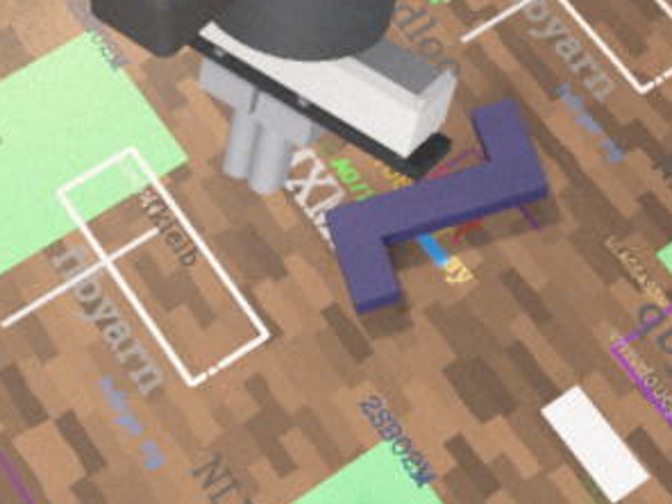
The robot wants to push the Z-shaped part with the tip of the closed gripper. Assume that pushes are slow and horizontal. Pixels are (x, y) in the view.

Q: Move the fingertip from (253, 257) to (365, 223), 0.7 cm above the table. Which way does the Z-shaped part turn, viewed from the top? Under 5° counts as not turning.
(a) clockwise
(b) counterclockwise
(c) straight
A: c
